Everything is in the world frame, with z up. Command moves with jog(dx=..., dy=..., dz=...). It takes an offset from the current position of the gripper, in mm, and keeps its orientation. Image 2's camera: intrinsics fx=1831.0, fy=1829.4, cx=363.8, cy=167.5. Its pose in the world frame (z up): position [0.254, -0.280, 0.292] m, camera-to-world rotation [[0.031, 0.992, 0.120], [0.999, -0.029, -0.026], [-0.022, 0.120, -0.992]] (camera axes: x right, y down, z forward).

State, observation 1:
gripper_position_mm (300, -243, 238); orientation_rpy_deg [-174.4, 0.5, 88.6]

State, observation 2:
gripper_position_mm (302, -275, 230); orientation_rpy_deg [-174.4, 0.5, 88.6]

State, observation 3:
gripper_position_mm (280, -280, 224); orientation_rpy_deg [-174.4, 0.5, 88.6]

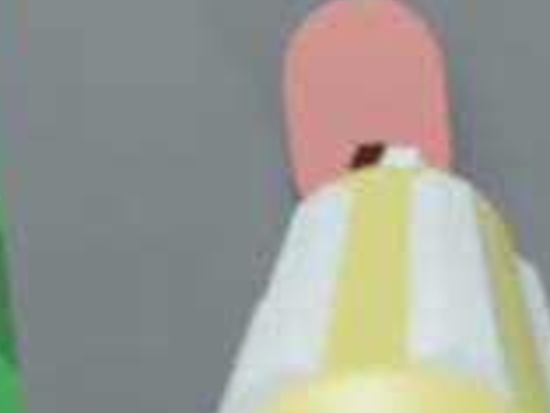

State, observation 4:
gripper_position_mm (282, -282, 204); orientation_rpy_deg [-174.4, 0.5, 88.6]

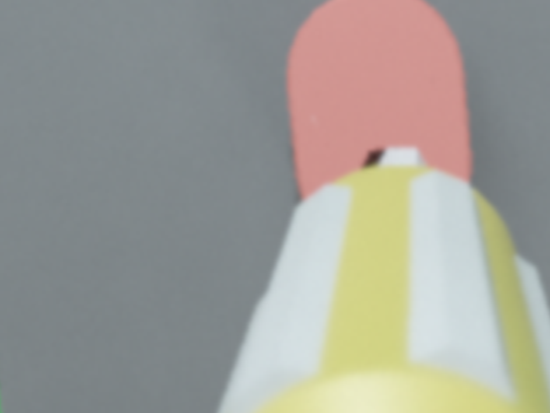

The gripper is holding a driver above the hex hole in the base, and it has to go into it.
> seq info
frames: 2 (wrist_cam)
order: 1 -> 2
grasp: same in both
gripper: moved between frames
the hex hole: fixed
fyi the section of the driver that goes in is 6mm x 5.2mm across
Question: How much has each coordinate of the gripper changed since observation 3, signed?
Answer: (2, -2, -20)
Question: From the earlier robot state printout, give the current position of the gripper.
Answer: (282, -282, 204)
